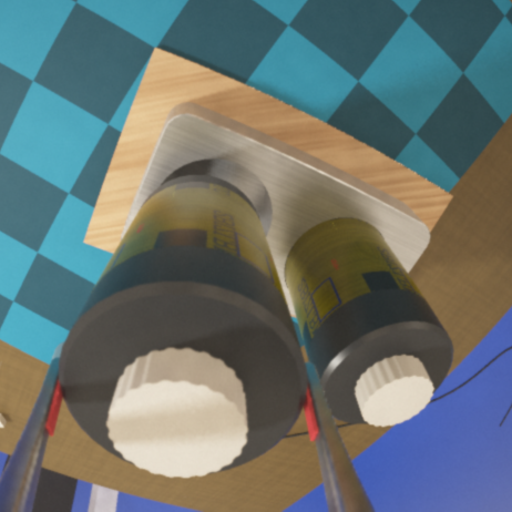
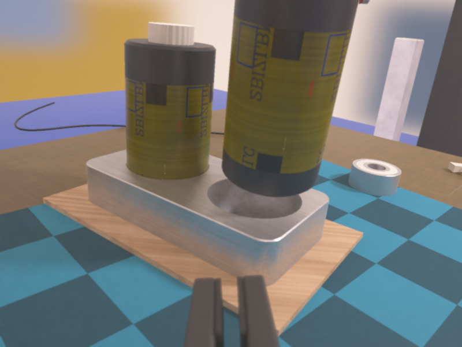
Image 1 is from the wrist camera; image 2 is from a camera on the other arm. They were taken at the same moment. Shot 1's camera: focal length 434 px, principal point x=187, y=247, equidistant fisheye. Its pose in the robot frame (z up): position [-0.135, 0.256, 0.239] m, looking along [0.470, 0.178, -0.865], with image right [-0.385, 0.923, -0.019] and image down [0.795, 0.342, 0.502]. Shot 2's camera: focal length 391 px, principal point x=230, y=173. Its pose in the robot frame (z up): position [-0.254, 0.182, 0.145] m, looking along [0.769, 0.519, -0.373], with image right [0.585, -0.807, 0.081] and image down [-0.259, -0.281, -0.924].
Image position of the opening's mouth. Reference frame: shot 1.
x=212, y=216

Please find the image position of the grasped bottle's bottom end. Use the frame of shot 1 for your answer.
x=198, y=237

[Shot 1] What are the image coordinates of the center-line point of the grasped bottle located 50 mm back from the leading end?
x=193, y=280

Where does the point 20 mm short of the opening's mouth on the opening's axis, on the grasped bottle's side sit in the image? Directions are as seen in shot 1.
x=213, y=234

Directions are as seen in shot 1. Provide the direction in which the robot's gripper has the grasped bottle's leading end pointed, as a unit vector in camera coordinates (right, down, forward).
[0.06, -0.36, 0.93]

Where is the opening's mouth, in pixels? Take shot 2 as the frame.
x=254, y=195

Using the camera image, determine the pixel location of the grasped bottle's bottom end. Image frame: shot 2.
x=268, y=171

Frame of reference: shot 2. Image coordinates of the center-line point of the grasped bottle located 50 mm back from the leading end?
x=280, y=99

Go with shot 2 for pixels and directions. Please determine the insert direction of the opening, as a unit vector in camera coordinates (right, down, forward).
[-0.08, 0.92, 0.37]

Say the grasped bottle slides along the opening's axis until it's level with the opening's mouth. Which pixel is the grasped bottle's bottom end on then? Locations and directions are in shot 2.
x=265, y=196

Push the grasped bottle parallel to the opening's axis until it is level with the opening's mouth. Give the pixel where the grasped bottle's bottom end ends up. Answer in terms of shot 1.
x=197, y=220

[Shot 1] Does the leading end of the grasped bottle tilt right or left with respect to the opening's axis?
Right

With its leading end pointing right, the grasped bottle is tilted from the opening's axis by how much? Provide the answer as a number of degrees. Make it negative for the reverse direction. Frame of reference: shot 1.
2

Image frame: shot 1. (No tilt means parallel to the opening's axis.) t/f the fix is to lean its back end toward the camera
false

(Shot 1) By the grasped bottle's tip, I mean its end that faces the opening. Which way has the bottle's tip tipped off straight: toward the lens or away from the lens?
Away from the lens, by 9°.

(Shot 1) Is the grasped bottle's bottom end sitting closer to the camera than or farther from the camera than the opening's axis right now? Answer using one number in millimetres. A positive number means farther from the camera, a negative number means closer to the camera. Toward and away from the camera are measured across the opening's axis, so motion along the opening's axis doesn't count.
2

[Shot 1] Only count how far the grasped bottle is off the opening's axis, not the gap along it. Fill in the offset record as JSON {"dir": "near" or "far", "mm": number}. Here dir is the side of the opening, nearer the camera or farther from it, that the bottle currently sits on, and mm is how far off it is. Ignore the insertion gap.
{"dir": "far", "mm": 2}
